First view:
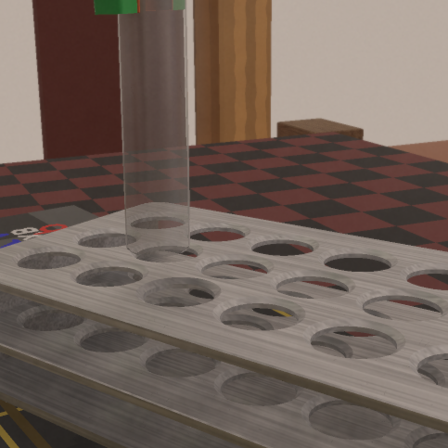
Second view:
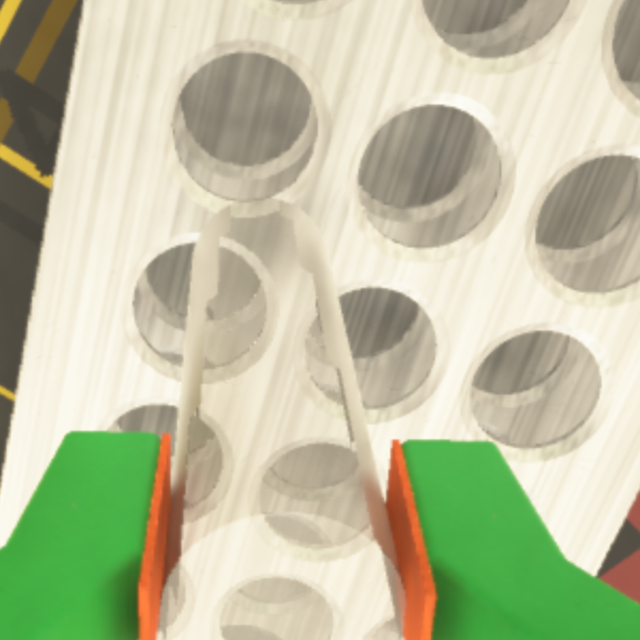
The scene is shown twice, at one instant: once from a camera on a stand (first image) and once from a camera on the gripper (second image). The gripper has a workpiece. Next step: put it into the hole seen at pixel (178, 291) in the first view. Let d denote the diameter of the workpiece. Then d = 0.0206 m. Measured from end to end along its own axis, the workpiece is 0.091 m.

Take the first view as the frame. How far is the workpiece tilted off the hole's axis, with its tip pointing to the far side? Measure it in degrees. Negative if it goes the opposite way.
-0.9

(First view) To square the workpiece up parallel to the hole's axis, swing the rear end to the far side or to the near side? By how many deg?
near side, 0.9 deg

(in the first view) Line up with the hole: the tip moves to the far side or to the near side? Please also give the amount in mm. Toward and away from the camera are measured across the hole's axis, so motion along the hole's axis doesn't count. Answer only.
near side, 14 mm

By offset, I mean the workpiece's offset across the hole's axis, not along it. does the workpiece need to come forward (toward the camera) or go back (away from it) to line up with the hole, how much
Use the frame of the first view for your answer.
forward, 14 mm

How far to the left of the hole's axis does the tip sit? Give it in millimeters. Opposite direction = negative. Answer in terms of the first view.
+6

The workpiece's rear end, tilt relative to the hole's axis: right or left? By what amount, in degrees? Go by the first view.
right, 0.5 deg
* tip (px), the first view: (158, 248)
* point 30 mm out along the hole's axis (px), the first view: (175, 196)
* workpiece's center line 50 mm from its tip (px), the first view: (154, 91)
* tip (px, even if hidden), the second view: (260, 263)
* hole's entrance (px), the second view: (199, 311)
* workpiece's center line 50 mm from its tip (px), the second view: (269, 405)
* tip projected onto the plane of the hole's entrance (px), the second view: (260, 243)
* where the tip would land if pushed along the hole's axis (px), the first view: (159, 277)

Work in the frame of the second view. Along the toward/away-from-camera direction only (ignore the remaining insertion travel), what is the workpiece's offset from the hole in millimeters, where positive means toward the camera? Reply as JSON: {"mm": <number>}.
{"mm": 12}

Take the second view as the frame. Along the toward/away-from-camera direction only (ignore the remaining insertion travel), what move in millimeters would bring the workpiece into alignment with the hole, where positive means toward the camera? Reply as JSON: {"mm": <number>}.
{"mm": -12}
